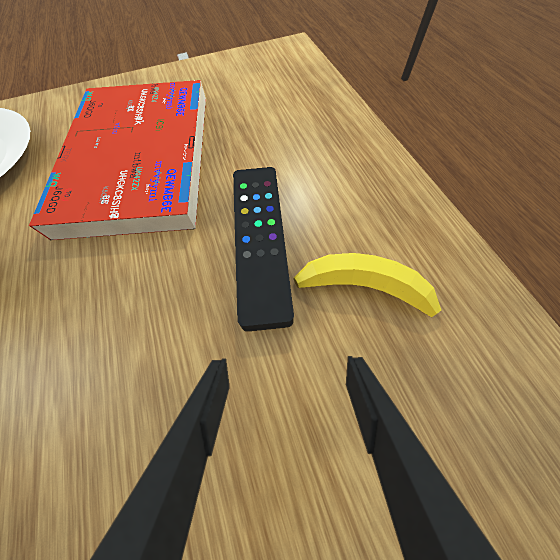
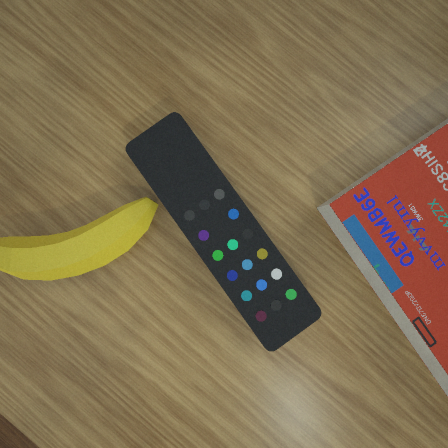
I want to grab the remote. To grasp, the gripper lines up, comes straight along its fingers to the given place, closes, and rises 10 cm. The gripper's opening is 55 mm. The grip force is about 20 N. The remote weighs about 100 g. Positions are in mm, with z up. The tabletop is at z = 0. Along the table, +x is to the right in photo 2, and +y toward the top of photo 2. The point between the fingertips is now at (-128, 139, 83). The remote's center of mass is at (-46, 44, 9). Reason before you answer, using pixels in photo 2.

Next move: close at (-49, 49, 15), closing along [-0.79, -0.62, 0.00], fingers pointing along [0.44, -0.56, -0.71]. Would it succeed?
Open fingertips: (183, 246) and (249, 195)
Their height above the table: 15 mm
Way in: clear.
The fingers overlap it by 12 mm from their tips.
Width at the pads: 44 mm
Once gripped, the pads press on it head-on.
Weight: about 100 g
Center of mass: (222, 229)
The pads can hold that.
Answer: Yes
